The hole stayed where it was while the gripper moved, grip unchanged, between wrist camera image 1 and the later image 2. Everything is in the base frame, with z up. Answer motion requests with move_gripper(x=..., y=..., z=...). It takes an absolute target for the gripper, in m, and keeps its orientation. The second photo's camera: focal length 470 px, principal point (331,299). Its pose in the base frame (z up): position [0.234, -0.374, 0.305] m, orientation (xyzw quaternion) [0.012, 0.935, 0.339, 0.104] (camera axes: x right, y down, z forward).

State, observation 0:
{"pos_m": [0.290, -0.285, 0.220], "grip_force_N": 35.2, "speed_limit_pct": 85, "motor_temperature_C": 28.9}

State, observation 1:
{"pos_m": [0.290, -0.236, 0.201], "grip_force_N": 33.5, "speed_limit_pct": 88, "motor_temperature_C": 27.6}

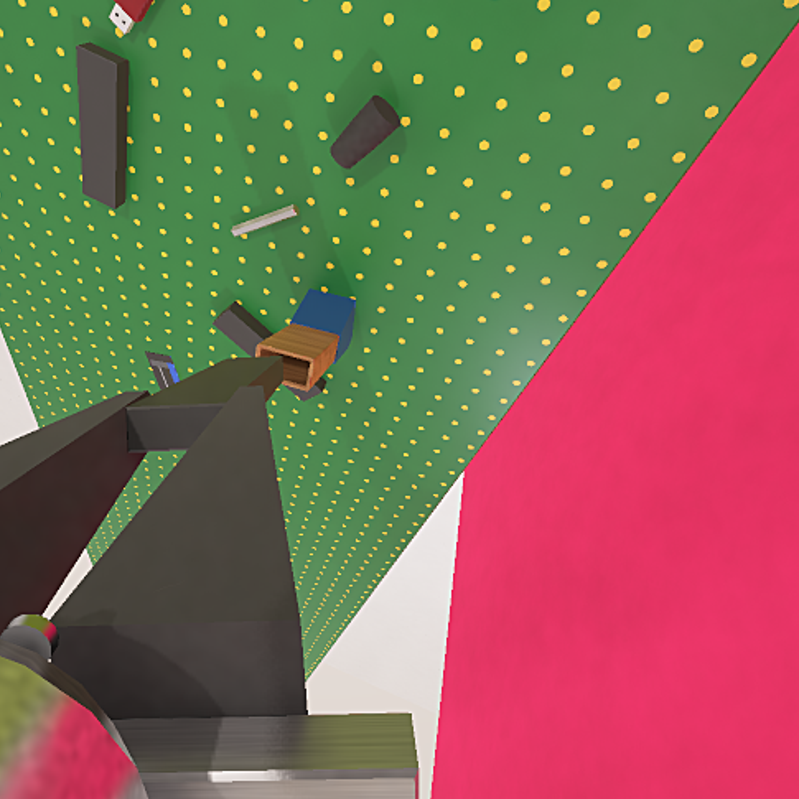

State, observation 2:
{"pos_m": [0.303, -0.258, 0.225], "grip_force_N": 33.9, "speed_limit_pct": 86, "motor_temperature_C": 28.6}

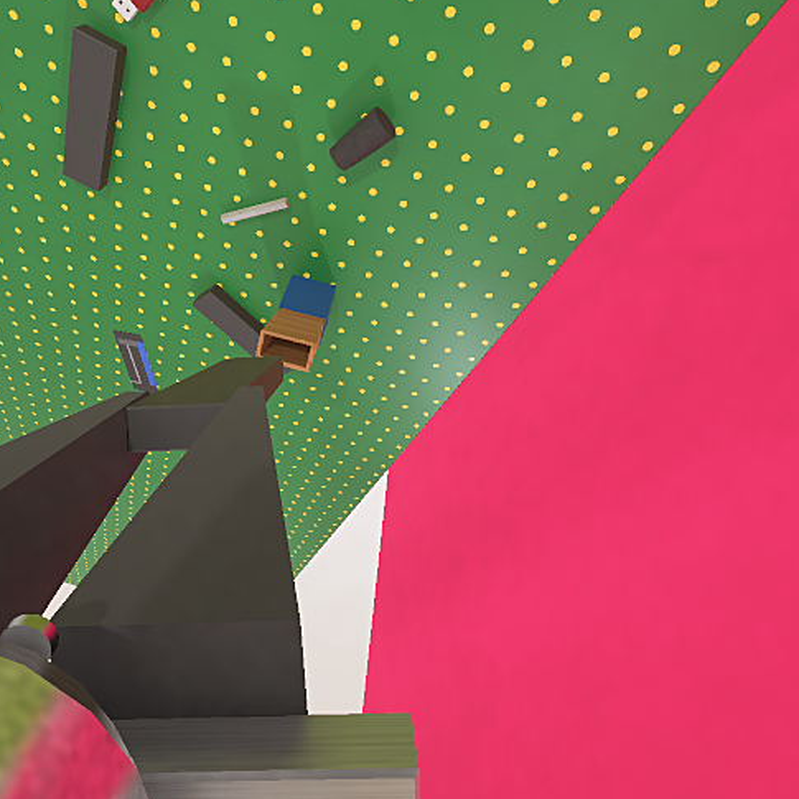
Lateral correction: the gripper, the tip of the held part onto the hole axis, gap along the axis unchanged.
move_gripper(x=0.300, y=-0.247, z=0.230)
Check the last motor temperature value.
28.6 C
